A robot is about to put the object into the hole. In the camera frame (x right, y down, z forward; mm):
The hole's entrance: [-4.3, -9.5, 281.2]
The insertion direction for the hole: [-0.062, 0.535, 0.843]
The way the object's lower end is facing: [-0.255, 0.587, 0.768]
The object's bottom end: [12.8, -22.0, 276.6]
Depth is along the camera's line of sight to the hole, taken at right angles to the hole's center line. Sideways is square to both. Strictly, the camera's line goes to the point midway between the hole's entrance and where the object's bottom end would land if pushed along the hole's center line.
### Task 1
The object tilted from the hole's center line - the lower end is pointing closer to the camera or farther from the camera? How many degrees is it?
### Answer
6 degrees closer
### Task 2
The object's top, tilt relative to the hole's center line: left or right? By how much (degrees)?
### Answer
11 degrees right
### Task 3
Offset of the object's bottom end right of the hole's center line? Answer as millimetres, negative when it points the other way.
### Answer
15.4
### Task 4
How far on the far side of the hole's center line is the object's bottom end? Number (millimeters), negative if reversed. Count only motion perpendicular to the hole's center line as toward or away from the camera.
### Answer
9.9
